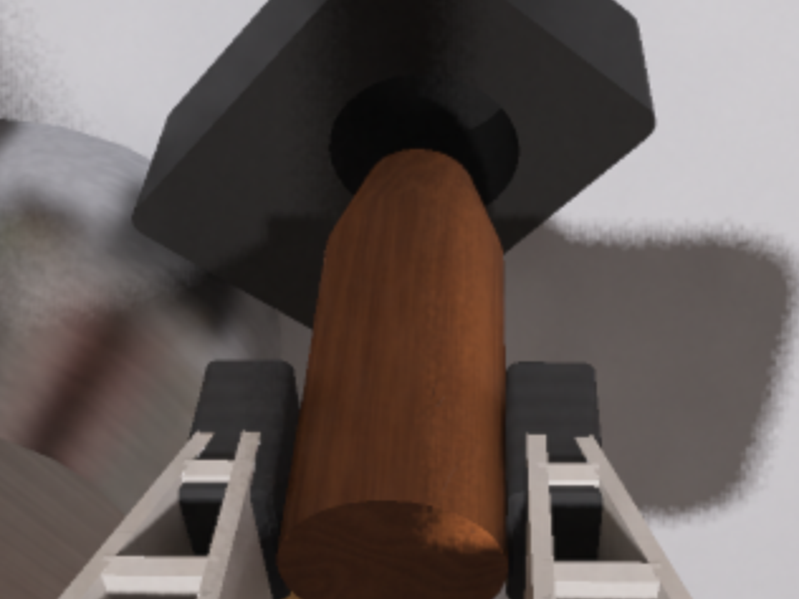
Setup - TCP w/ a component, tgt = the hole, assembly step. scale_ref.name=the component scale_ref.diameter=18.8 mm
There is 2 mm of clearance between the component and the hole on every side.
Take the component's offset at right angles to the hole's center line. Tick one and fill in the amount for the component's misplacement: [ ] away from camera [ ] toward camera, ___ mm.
Toward camera, 2 mm
